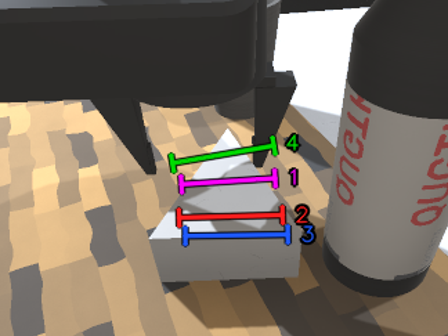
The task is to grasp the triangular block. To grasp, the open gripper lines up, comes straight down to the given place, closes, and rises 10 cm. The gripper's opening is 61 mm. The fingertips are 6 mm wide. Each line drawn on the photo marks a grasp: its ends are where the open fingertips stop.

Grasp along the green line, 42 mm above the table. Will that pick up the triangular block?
No.
